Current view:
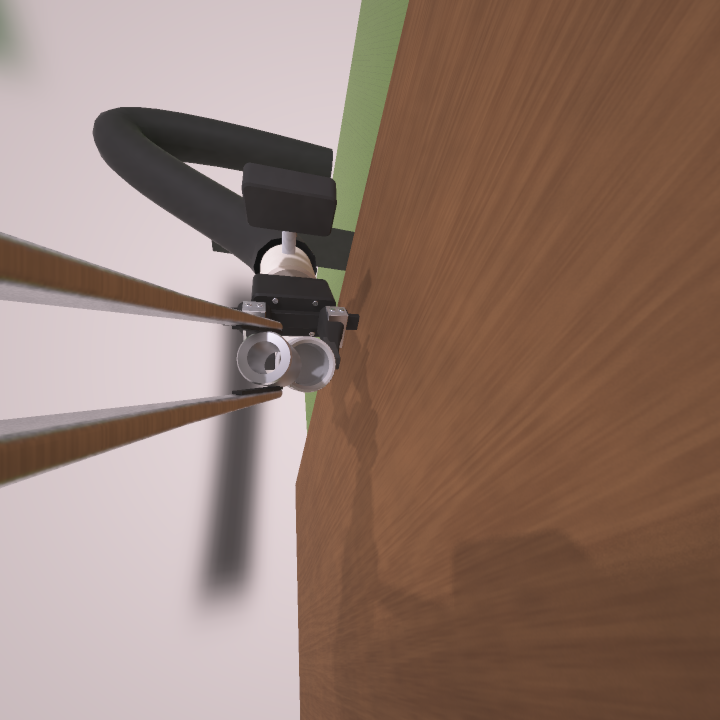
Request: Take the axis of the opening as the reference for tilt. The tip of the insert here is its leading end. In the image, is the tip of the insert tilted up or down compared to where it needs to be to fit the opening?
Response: down
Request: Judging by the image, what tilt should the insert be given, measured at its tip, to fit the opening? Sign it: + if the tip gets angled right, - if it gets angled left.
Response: -15°
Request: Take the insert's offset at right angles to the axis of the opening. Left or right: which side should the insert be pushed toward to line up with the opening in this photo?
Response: right
